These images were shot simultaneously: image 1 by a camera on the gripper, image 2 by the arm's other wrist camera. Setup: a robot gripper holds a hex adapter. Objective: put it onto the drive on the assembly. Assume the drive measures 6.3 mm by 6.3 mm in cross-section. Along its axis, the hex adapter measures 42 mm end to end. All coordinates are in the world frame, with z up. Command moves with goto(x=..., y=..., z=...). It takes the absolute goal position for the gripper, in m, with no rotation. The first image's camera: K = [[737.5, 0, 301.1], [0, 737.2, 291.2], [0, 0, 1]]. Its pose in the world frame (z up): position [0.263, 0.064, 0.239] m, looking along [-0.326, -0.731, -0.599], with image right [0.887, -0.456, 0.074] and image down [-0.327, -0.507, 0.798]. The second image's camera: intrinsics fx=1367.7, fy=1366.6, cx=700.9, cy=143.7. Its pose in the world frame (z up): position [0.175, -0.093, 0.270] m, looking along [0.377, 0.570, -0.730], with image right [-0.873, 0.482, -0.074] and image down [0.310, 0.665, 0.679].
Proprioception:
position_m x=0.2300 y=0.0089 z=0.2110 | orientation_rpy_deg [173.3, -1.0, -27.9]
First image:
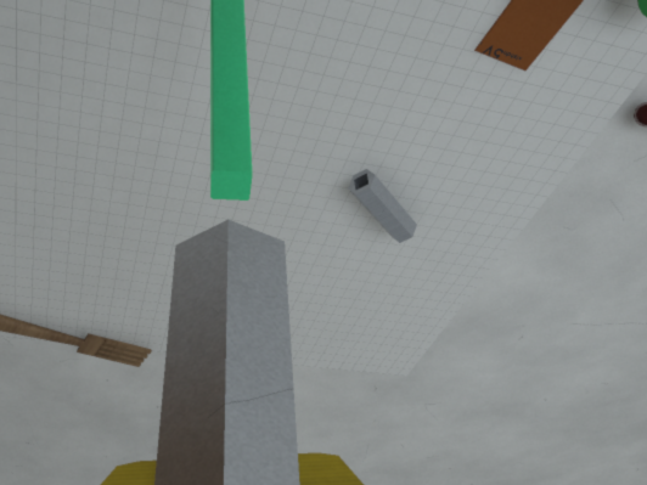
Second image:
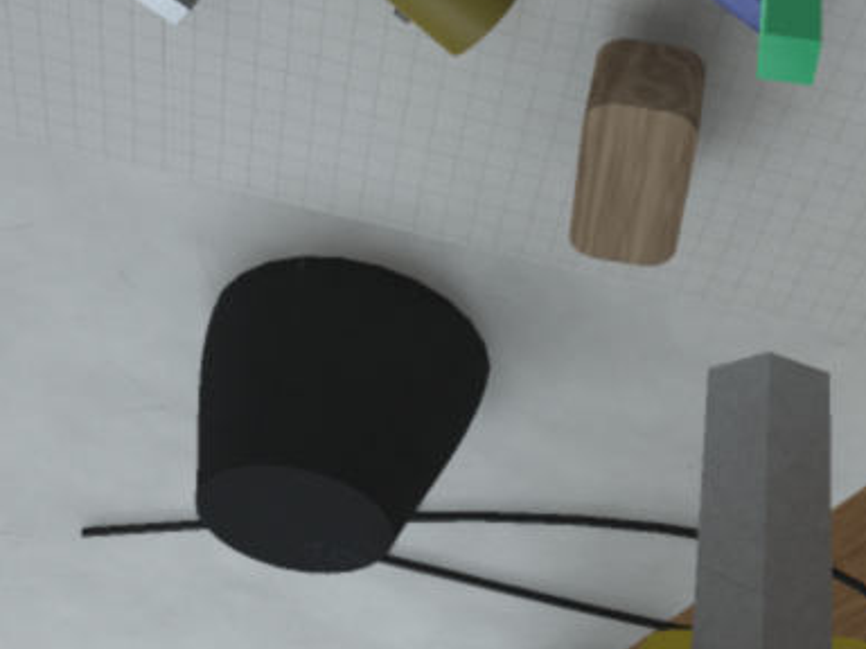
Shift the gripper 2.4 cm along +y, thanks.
goto(x=0.2300, y=0.0329, z=0.2110)
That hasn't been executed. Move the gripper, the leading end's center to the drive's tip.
goto(x=0.2210, y=-0.0065, z=0.1803)
